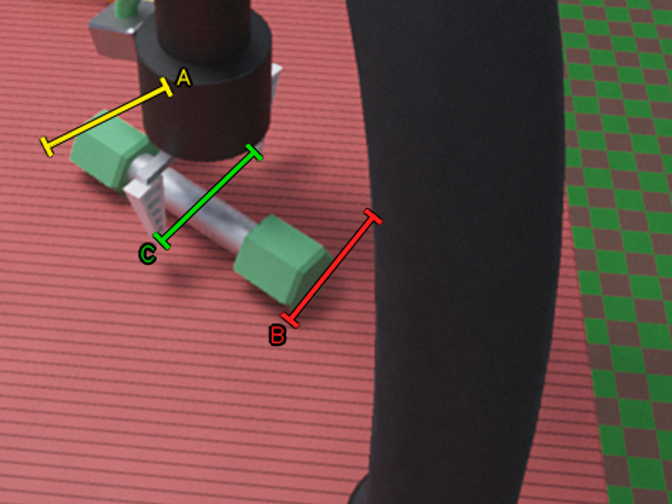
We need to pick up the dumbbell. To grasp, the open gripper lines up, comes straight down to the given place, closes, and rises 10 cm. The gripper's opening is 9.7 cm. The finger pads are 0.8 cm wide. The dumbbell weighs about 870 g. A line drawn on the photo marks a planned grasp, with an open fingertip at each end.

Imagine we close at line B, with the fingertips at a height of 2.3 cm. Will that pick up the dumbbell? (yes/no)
no
